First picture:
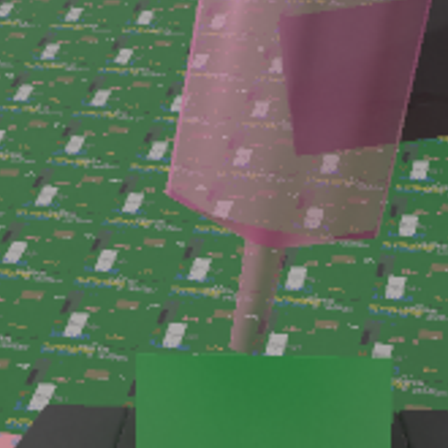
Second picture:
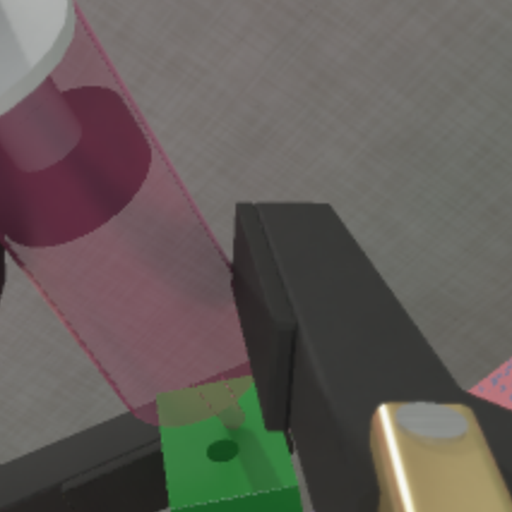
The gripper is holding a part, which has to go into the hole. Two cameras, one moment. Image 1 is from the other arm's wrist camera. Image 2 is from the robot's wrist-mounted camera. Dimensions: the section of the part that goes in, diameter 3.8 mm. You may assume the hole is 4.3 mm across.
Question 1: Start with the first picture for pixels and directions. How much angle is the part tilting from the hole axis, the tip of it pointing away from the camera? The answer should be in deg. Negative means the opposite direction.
+16
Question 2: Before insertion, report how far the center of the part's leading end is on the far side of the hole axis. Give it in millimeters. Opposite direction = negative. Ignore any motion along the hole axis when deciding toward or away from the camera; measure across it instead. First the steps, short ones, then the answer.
The first picture: tip at (245, 348), hole at (294, 356)
The second picture: tip at (234, 419), hole at (222, 450)
Let g be the gap along the axis, d the offset away from the first picture's camera, and s the offset to the right in the first picture
s ≈ -4.7 mm
In the first picture it looks 0.6 mm out along the axis: 1.0 g - 0.01 d = 0.6
In the second picture it looks 2.3 mm across the axis (right is positive): 1.0 d = 2.3
Solving: g = 0.6 mm, d = 2.3 mm
=> +2.3
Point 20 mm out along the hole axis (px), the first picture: (297, 144)
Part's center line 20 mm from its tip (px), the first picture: (286, 142)
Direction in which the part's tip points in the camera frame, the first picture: [-0.19, 0.93, 0.30]
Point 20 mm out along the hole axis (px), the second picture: (196, 322)
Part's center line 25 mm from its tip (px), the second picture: (152, 298)
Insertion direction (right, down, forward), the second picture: [0.20, 0.88, 0.44]
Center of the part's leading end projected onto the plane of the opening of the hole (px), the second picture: (235, 423)
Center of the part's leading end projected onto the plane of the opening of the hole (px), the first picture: (245, 355)
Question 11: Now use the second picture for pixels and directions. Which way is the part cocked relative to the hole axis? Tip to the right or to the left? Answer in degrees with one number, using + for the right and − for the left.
+16
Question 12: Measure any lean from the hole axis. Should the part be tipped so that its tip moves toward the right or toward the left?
Its tip should move toward the left.
